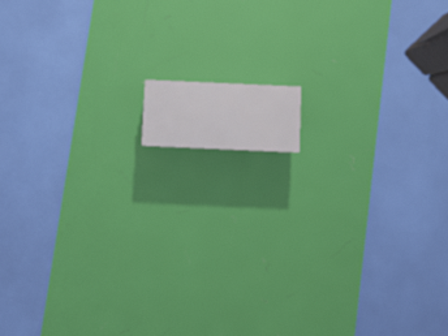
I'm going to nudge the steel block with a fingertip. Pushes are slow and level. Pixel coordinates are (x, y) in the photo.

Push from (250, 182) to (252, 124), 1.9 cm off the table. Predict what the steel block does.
It slides, and turns counterclockwise by about 25° (seen from above).
